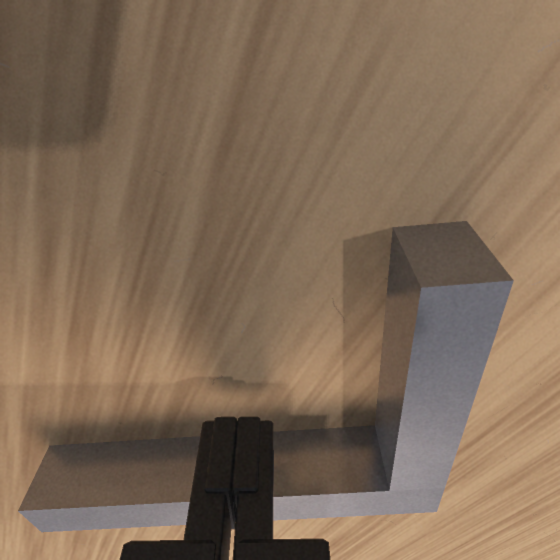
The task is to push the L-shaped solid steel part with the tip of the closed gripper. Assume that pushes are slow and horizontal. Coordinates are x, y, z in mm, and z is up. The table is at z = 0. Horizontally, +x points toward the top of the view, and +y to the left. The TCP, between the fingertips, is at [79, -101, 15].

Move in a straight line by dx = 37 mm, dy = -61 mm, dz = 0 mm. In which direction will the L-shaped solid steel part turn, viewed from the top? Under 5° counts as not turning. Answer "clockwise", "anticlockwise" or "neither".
clockwise
